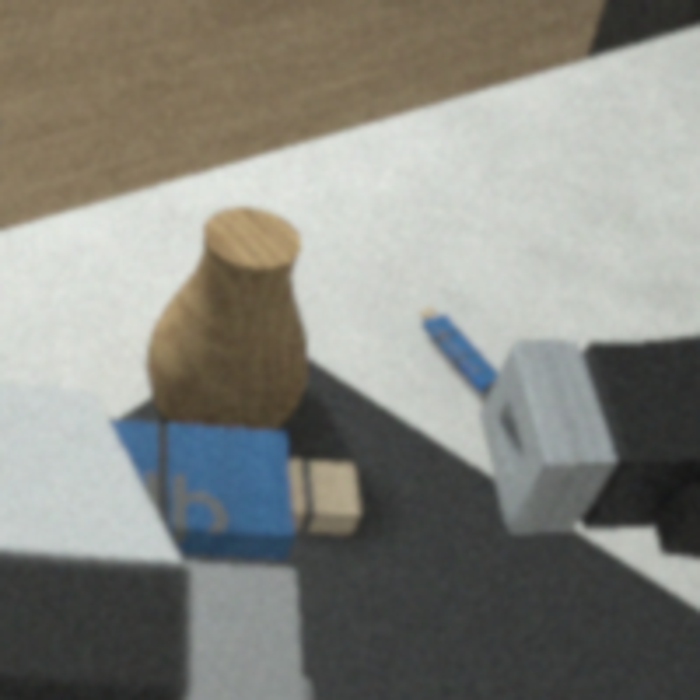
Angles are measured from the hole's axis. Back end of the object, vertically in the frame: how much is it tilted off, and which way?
3.0°, up
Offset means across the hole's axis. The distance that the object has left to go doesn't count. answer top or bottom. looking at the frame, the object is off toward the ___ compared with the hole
bottom
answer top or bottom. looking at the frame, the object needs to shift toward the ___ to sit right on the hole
top
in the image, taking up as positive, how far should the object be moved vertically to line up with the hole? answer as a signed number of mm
+5.6 mm
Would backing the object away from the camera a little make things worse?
No
